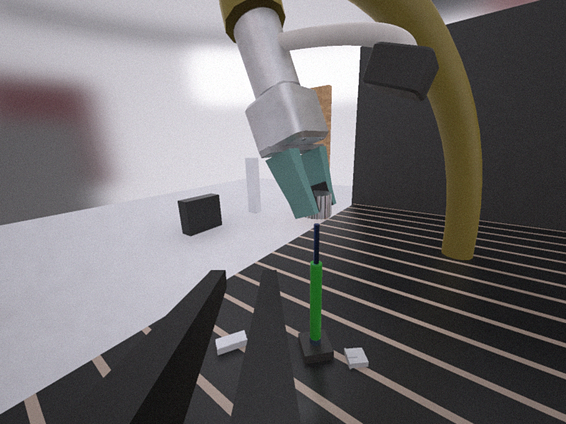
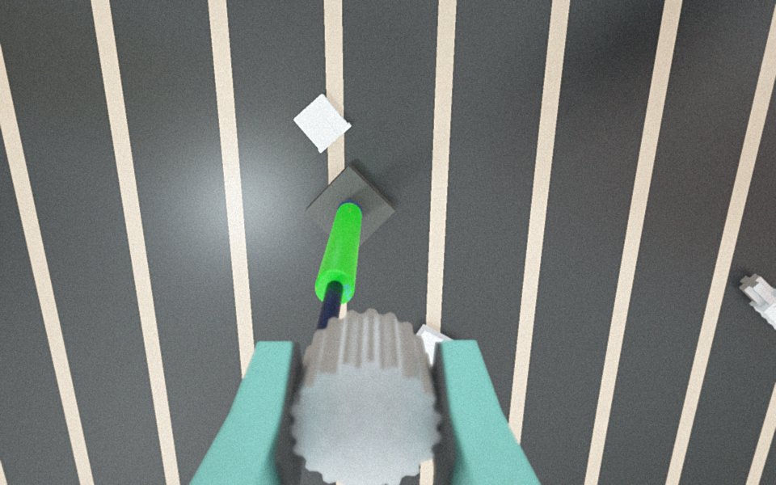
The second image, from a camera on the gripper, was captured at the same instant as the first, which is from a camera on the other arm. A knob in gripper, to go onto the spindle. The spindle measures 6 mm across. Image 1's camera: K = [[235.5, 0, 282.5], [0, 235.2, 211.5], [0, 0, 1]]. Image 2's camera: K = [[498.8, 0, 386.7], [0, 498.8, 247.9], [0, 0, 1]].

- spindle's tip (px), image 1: (316, 224)
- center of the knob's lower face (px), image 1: (316, 215)
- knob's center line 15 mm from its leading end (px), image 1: (316, 199)
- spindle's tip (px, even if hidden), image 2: (321, 357)
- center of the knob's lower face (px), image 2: (367, 365)
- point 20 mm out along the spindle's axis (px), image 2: (311, 406)
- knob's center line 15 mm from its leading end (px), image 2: (366, 407)
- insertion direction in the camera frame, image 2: [-0.02, -0.31, 0.95]
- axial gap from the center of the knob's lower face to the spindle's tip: 14.2 mm
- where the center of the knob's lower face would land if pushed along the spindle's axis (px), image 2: (368, 335)
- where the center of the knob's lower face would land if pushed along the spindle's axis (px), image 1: (316, 228)
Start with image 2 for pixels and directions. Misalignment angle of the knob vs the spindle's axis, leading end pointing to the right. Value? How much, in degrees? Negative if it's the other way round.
0
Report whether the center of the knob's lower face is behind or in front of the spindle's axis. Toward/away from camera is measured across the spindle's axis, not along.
in front
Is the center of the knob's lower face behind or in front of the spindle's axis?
in front
